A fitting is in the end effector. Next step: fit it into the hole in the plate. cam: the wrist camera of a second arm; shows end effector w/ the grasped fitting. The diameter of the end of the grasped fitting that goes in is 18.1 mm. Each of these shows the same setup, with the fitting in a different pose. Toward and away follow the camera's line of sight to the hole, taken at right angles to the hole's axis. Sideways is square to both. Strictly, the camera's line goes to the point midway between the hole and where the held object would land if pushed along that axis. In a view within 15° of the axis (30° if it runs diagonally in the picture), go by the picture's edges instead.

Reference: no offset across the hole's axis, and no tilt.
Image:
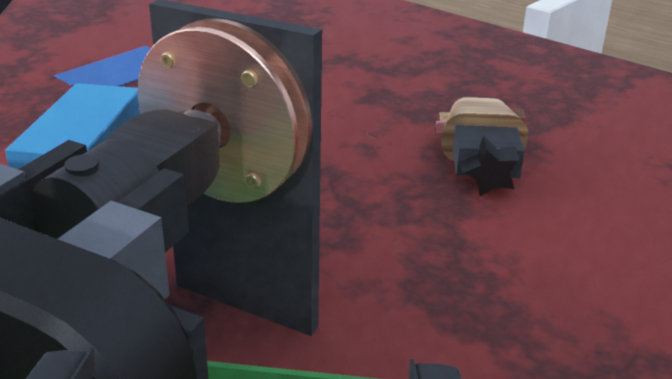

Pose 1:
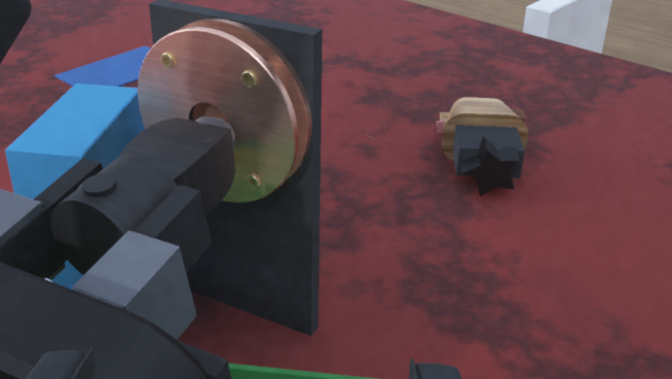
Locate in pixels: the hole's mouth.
(209, 125)
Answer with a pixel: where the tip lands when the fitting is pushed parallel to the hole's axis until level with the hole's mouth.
(222, 130)

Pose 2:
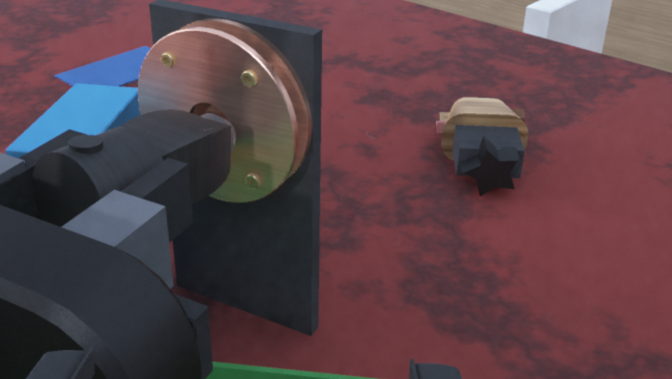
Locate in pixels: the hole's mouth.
(209, 125)
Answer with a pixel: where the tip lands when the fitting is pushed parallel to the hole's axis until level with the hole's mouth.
(226, 131)

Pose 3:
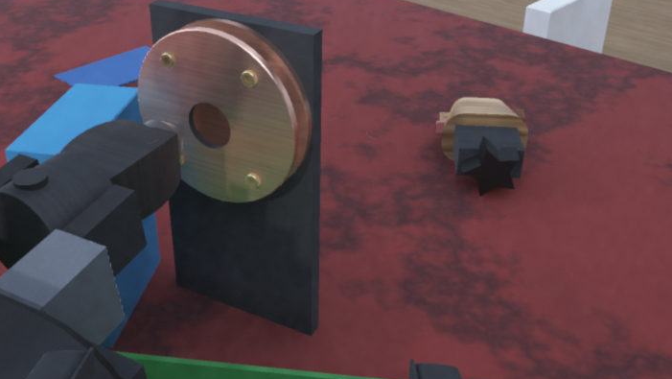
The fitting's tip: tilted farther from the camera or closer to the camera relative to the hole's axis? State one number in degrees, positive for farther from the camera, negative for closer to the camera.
0
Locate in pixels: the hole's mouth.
(209, 125)
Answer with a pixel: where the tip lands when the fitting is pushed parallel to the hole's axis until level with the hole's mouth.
(192, 121)

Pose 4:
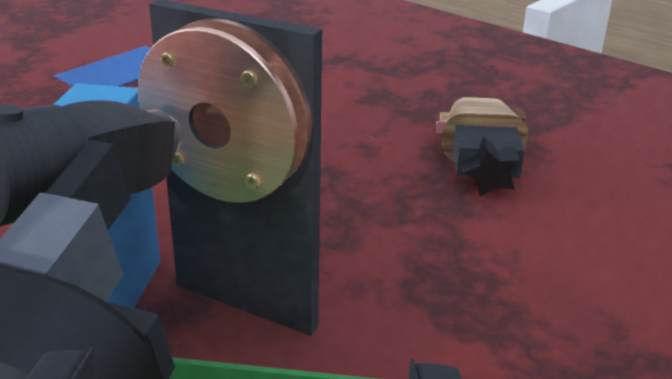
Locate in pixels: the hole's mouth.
(209, 125)
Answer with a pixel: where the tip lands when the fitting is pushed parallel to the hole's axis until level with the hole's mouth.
(207, 109)
